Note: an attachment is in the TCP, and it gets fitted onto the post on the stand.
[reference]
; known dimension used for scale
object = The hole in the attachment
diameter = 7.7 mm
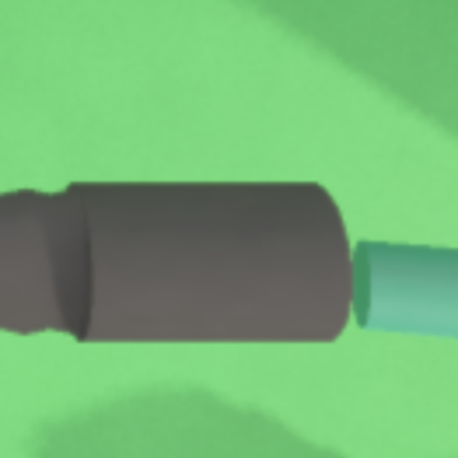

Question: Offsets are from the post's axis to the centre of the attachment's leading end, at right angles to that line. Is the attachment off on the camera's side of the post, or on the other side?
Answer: the camera's side
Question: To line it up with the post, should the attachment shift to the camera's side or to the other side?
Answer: the other side
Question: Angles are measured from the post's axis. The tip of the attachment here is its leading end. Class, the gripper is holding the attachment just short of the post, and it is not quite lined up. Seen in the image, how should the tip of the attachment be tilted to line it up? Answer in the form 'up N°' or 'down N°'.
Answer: down 5.2°
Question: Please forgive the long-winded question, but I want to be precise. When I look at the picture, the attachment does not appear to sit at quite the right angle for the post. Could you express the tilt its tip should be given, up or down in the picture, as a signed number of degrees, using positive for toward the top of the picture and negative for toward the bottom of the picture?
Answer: -5.2°
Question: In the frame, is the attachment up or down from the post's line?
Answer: It's up from the line in the frame.
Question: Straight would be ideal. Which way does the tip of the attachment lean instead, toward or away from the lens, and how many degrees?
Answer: Away from the lens, 9.2°
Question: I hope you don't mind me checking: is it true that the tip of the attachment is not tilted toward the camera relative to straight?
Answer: Yes
